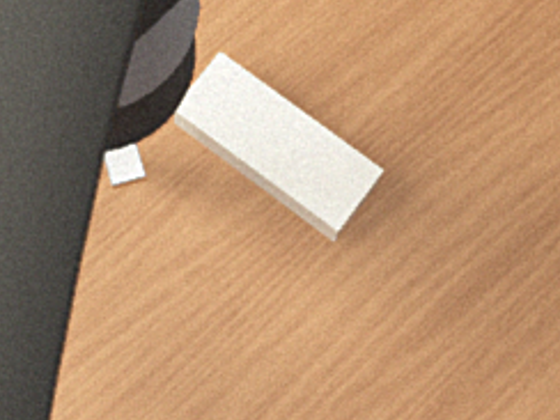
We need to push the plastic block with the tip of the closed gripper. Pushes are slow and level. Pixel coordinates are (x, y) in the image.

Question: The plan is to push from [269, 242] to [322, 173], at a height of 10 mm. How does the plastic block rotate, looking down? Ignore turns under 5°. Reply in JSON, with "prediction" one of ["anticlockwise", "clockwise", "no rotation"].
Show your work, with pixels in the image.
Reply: In the image, it goes mostly up.
The center of mass is at [276, 146].
The push's line passes right of the center of mass.
Pushing up, right of the center of mass, turns it counterclockwise.
Answer: {"prediction": "anticlockwise"}
